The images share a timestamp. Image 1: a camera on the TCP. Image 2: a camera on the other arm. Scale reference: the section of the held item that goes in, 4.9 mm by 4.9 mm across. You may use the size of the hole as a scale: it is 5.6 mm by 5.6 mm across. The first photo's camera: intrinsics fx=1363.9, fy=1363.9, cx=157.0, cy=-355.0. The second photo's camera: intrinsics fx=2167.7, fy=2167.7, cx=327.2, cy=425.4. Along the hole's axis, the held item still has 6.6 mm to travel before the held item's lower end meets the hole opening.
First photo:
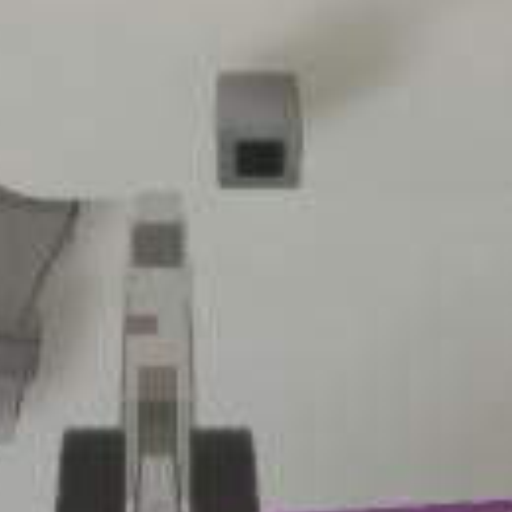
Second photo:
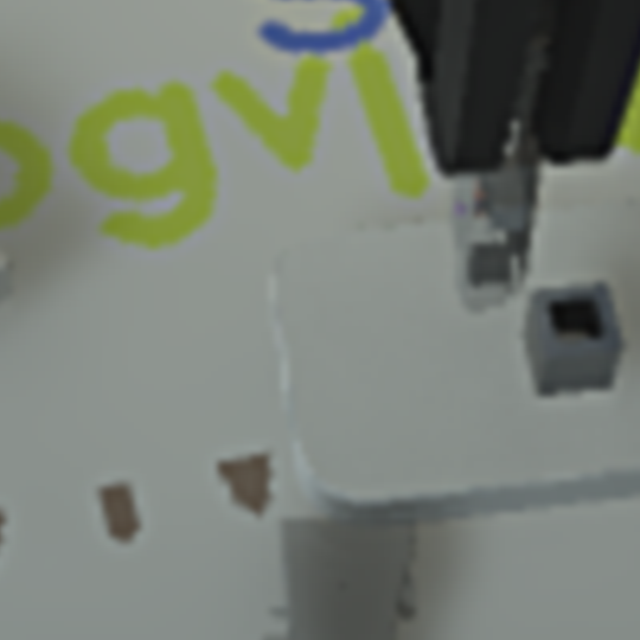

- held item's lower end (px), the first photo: (157, 206)
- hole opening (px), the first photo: (260, 158)
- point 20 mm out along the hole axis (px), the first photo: (274, 323)
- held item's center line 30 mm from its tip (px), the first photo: (157, 484)
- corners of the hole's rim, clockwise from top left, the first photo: (234, 139), (287, 139), (285, 177), (233, 177)
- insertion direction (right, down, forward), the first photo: [0.00, -0.44, 0.90]
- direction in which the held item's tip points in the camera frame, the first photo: [0.00, -0.38, 0.92]
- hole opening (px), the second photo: (576, 319)
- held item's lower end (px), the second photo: (481, 293)
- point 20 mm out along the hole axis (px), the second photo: (599, 208)
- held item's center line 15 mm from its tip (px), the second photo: (491, 201)
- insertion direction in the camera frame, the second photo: [-0.02, 0.52, 0.85]
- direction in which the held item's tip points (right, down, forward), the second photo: [-0.01, 0.57, 0.82]
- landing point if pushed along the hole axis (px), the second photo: (476, 328)
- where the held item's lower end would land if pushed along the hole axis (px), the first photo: (157, 156)
